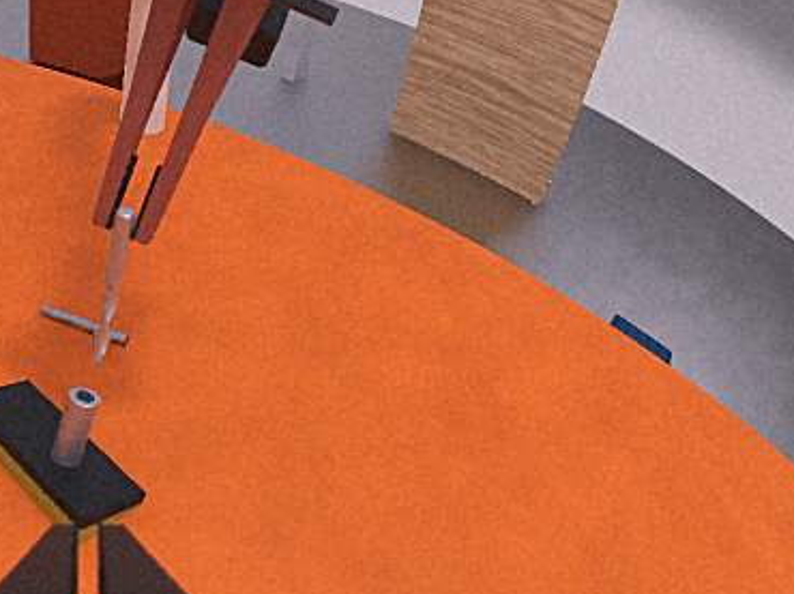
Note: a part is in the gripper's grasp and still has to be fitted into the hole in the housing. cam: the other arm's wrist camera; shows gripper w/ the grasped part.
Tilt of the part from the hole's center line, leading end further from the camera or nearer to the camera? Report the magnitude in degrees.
further, 8 deg
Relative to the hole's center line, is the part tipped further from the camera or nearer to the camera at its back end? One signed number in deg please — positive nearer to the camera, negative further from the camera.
8
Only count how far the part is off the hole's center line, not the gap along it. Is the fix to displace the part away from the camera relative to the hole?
Yes
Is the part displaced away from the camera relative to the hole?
No
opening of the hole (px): [85, 396]
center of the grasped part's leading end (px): [96, 360]
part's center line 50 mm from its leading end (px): [115, 265]
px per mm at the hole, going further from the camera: 1.2
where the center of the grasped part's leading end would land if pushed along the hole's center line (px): [82, 403]
